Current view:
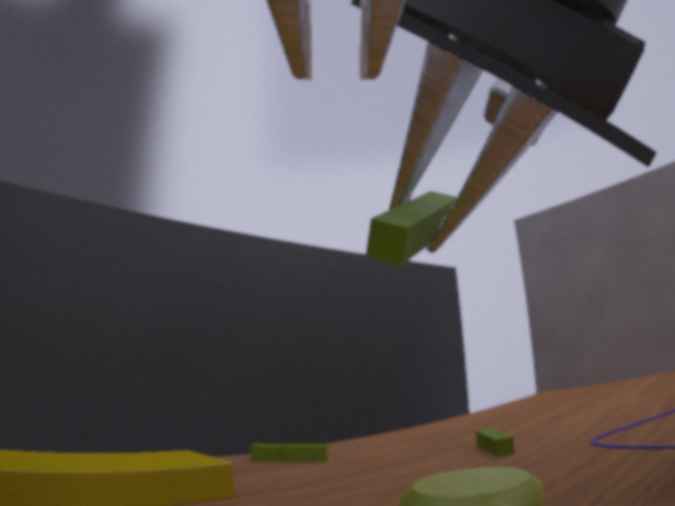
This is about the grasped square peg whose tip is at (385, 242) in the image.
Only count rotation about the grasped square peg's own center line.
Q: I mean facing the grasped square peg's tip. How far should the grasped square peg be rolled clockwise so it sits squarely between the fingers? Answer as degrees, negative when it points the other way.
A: 20
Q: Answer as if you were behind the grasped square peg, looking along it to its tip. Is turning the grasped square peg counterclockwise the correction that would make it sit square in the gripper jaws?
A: Yes
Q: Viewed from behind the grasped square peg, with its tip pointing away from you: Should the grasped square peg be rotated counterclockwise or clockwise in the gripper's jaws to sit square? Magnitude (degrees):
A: Counterclockwise, 20°
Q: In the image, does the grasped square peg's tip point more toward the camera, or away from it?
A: Toward
